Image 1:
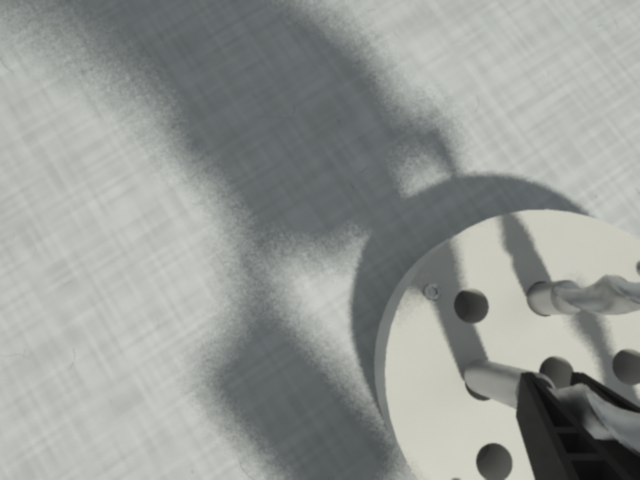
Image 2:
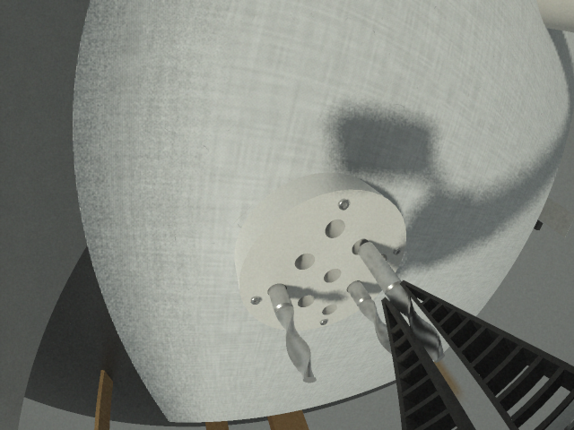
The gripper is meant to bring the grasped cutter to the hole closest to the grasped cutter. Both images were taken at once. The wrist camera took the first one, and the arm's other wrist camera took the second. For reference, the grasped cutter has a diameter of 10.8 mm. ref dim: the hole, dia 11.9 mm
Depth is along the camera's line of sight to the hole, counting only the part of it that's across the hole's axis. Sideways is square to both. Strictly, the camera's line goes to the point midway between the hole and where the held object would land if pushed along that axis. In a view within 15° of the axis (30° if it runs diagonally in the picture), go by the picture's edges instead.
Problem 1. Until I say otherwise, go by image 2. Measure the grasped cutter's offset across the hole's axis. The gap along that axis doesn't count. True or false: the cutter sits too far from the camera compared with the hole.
True
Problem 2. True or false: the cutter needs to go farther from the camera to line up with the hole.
False
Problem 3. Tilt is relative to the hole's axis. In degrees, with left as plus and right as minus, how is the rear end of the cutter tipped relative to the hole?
+3°
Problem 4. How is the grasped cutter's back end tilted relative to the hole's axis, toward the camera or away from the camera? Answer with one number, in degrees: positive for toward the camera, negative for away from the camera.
0
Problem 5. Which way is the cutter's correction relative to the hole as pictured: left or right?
Left
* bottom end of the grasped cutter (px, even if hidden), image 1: (479, 375)
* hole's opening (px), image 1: (482, 382)
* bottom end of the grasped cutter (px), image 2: (364, 248)
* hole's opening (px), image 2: (360, 247)
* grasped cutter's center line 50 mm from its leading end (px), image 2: (409, 311)
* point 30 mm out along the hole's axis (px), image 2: (387, 279)
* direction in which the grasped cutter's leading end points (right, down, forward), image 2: [-0.23, -0.54, 0.81]
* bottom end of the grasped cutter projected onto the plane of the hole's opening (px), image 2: (363, 246)
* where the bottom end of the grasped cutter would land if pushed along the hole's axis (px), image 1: (477, 375)
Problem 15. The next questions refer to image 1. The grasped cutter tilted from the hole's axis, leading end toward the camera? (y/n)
yes
